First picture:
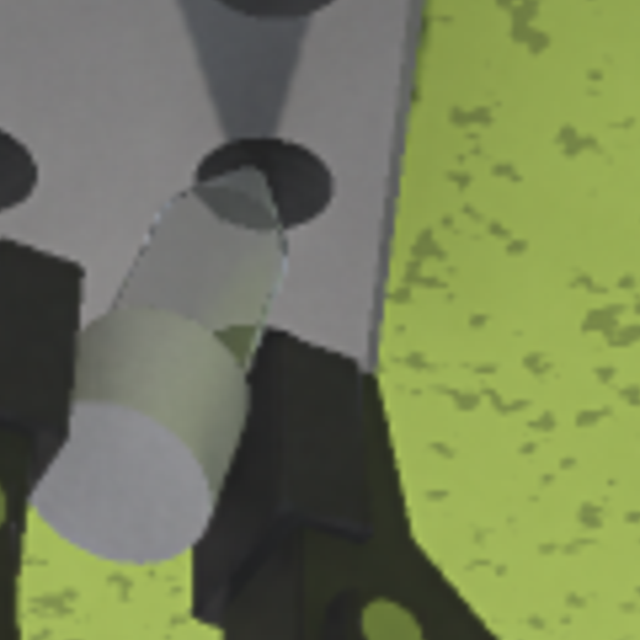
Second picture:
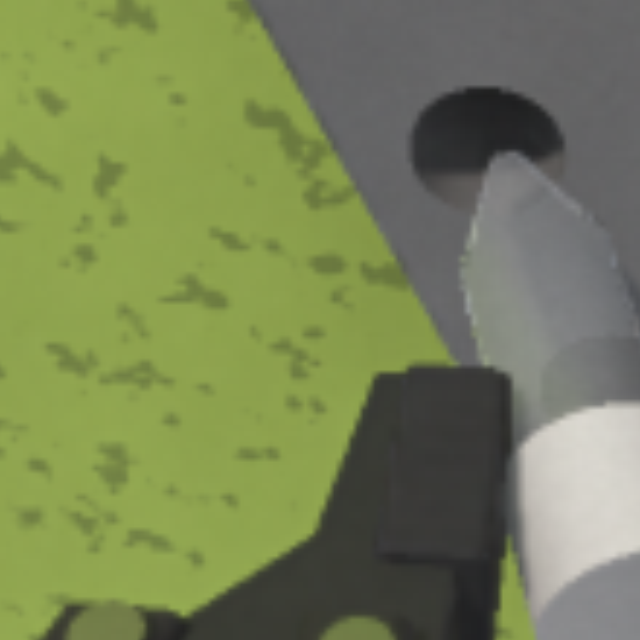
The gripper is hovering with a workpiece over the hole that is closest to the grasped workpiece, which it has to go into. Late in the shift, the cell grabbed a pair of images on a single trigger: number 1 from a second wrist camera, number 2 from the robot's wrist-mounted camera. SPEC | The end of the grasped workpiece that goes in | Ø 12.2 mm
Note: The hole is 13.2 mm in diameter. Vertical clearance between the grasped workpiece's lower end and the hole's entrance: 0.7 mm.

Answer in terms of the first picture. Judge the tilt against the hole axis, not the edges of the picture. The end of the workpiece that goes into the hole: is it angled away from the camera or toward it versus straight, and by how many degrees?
Away from the camera, 16°

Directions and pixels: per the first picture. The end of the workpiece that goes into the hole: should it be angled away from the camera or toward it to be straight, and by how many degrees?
Toward the camera, 16°

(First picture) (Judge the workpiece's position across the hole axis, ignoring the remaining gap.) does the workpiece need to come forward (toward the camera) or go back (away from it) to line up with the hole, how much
back, 1.2 mm

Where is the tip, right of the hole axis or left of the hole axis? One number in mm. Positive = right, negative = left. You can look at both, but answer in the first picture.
-1.3
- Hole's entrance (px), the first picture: (263, 185)
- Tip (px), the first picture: (250, 181)
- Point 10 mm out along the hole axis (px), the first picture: (260, 269)
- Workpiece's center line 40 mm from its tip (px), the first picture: (123, 460)
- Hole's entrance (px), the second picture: (487, 152)
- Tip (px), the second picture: (506, 164)
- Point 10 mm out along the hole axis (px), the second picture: (475, 226)
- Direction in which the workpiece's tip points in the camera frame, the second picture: [-0.24, -0.64, 0.73]
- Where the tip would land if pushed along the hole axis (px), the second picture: (507, 160)
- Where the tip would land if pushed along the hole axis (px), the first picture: (250, 175)
